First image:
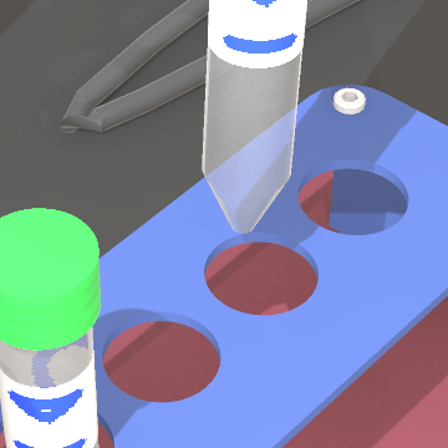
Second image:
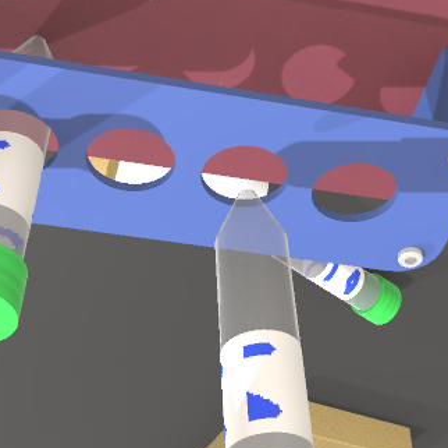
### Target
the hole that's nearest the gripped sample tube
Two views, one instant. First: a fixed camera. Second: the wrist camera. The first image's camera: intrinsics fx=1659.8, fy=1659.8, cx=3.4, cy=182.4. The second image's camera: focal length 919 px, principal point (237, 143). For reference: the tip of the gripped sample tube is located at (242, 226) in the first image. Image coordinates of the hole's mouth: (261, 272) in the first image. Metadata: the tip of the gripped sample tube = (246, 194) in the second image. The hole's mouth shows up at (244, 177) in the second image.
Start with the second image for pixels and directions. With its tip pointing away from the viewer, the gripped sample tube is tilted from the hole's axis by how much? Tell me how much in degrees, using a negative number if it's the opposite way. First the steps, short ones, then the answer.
If it were straight, the gripped sample tube would be seen about 47° from end-on
It's seen about 47° from end-on
Its tail end leans 47 - 47 = 0°
Answer: 0
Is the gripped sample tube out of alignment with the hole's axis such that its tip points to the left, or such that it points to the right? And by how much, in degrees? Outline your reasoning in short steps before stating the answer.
Tip at (246, 194)
30 mm back along its center line: (260, 348)
If it were straight, that would be at (248, 349)
The difference has a component of 12.3 px to the right
At about 6.99 px/mm, that's 12.3 / 6.99 = 1.8 mm
Its tail end leans asin(1.8 / 30) = 3° that way, so its tip points to the left
Answer: 3 deg left
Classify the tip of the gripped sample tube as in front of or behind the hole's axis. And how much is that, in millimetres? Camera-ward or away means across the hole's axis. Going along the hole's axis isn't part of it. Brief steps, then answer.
The second image: tip at (246, 194), hole at (244, 177)
The first image: tip at (242, 226), hole at (261, 272)
Let g be the gap along the axis, d the offset away from the second image's camera, and s the offset to the right in the second image
s ≈ 0.3 mm
In the second image it looks 2.9 mm out along the axis: 0.72 g + 0.69 d = 2.9
In the first image it looks 6.0 mm out along the axis: 0.68 g - 0.31 d + 0.66 s = 6.0
Solving: g = 7.1 mm, d = -3.2 mm
Answer: 3.2 mm in front
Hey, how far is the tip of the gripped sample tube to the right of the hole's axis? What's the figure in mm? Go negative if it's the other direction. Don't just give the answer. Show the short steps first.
Tip at (246, 194), hole at (244, 177)
Gap along the axis ≈ 7.0 mm
Pushed straight in, it lands at (246, 164)
Its miss has a component of 2.0 px to the right
Scale that way ≈ 5.78 px/mm
Offset = 2.0 / 5.78 = 0.3 mm
Answer: 0.3
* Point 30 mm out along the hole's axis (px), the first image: (269, 106)
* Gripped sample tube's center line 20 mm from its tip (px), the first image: (250, 108)
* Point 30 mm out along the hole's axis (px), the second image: (245, 321)
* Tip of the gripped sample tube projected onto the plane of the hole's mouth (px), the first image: (241, 262)
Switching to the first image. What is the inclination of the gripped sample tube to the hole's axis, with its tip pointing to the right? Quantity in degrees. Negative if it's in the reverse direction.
-1
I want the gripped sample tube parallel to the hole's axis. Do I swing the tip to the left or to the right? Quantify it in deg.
1 deg right
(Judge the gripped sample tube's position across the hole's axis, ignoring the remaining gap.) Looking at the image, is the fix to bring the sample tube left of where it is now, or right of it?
The fix is to bring it right.
